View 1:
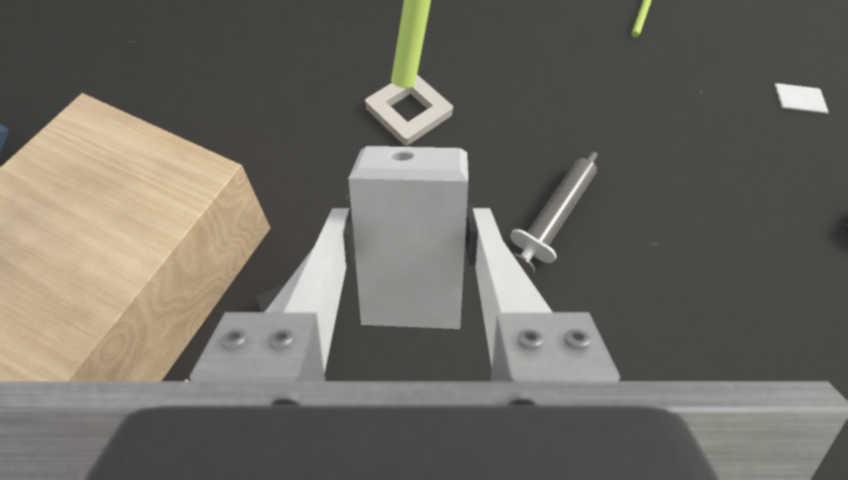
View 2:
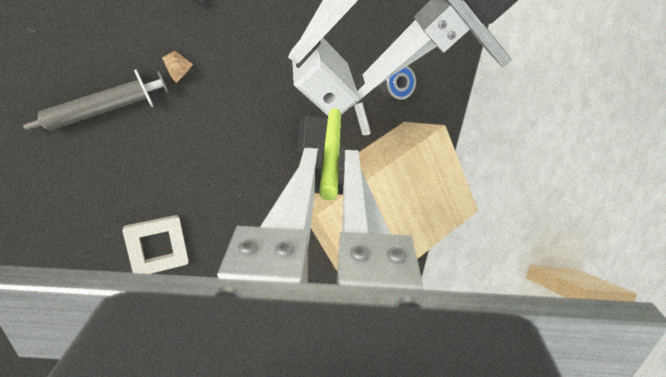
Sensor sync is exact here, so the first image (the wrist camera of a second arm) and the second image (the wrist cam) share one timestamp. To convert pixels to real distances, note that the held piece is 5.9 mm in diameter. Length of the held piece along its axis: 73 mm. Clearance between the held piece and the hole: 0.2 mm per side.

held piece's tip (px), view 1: (402, 85)
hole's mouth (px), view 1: (401, 155)
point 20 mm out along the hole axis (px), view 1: (399, 82)
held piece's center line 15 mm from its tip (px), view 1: (413, 22)
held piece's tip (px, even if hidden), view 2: (334, 113)
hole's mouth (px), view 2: (329, 98)
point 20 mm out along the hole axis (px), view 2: (333, 117)
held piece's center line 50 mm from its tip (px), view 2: (331, 160)
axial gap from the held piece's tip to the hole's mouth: 19.6 mm
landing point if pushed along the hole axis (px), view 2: (330, 95)
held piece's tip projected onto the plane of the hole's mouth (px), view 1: (404, 158)
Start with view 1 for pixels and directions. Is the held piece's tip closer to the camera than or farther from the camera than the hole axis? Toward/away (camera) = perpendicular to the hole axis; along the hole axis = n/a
closer
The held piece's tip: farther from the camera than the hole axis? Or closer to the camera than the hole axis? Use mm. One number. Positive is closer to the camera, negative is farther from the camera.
1.8
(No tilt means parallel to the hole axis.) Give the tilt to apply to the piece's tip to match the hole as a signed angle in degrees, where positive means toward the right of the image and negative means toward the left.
+11.0°
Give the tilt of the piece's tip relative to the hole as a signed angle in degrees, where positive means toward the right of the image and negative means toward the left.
-11.0°
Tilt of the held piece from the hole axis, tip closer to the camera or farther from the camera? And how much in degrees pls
farther, 0.9 deg
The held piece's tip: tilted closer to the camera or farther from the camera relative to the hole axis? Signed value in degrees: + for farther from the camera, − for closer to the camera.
0.9
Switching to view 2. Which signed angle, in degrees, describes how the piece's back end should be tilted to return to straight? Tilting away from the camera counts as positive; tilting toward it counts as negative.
+9.3°
